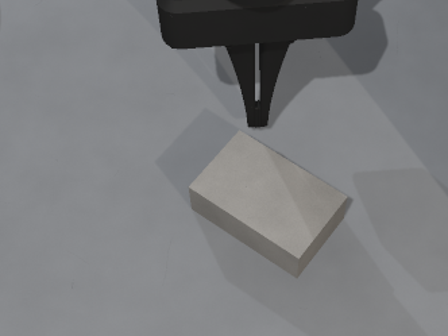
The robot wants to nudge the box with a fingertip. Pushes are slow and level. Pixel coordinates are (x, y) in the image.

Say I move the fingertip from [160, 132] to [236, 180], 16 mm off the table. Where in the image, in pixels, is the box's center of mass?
[267, 203]

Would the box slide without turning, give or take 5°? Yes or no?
Yes
